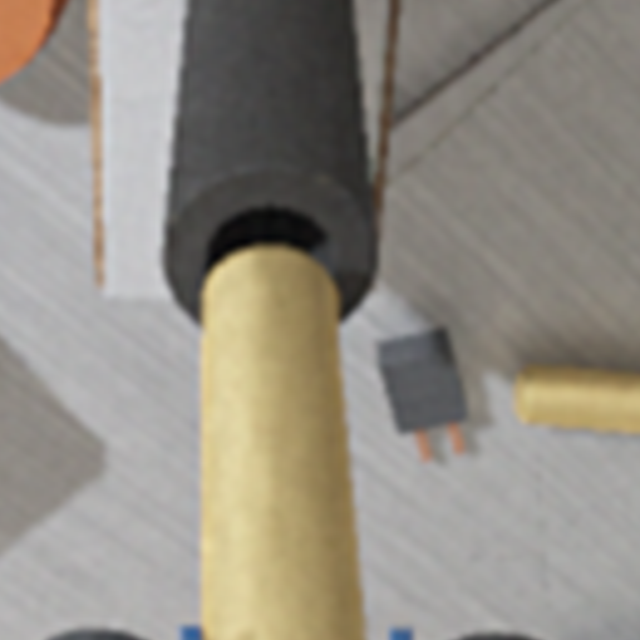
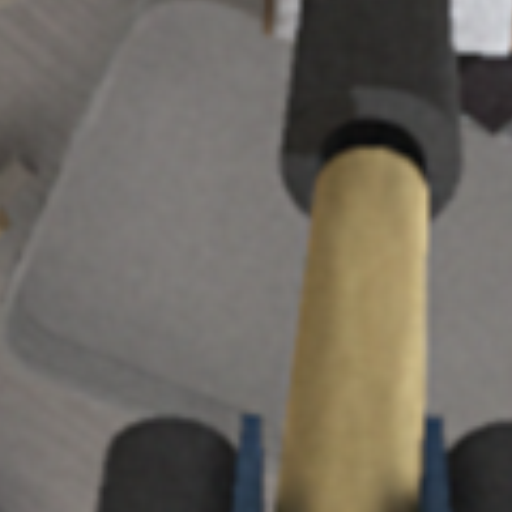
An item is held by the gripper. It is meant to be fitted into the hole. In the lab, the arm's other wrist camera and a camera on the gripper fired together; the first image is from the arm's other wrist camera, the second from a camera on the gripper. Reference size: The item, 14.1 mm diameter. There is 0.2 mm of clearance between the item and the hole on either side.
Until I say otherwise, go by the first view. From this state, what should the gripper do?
It's lined up and straight, so push it straight in.
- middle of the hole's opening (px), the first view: [269, 261]
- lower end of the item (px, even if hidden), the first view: [269, 292]
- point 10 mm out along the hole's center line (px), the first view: [270, 313]
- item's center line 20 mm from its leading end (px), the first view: [274, 413]
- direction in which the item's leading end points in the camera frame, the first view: [-0.05, -0.68, 0.73]
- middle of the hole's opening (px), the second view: [371, 165]
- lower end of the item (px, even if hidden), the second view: [370, 190]
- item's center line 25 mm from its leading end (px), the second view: [362, 304]
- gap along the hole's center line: 6 mm
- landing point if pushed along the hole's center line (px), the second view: [371, 165]
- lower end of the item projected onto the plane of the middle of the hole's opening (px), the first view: [269, 261]
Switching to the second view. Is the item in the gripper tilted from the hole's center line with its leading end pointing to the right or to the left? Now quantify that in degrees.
right, 1°
